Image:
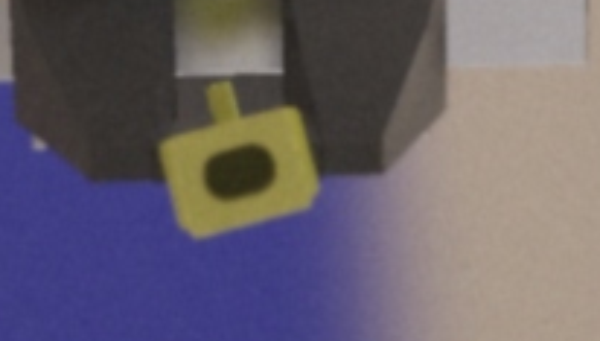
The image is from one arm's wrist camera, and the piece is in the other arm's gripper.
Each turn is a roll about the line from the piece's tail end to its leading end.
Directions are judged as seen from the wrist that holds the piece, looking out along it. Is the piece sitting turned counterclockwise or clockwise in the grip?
Clockwise

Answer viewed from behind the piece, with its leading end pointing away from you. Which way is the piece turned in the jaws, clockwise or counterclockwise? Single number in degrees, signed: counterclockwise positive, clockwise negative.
-13.6

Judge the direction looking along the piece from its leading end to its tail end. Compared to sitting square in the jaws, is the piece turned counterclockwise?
Yes

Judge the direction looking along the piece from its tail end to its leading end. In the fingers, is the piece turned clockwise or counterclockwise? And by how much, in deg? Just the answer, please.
Clockwise, 13.6 degrees
